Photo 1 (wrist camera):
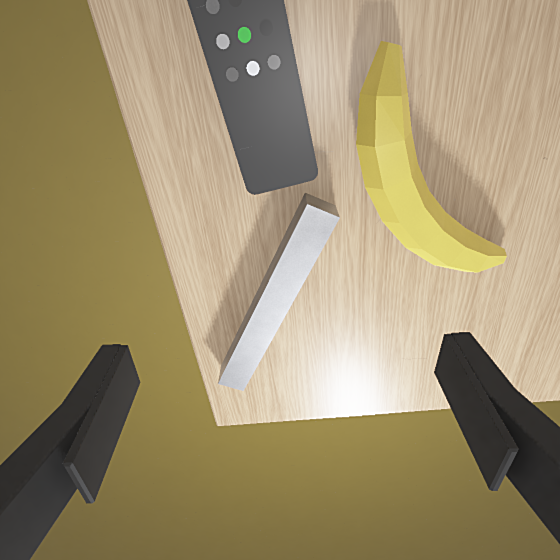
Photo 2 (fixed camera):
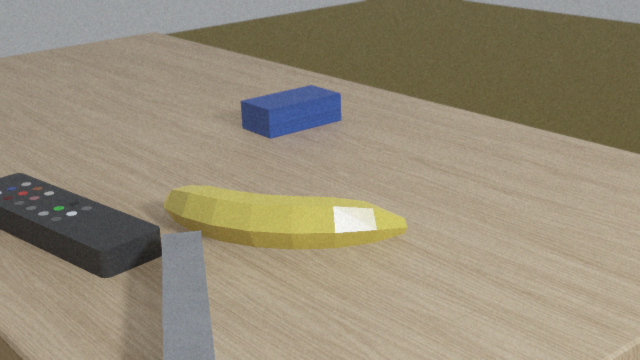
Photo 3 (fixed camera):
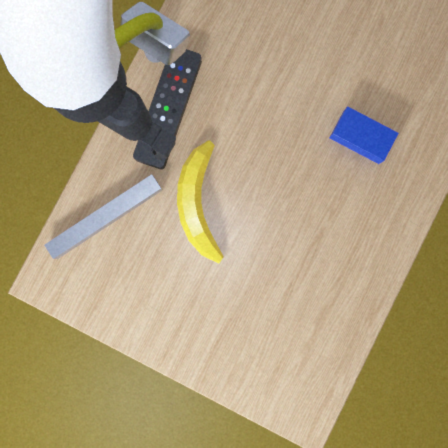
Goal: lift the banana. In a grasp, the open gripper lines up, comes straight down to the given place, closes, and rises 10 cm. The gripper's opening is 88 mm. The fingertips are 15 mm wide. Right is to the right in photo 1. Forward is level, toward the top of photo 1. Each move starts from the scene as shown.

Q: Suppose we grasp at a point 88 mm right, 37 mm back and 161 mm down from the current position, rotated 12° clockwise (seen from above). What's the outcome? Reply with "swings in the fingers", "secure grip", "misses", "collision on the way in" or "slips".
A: collision on the way in

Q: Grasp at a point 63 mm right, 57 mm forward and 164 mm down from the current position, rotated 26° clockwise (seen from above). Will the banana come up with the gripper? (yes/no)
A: no
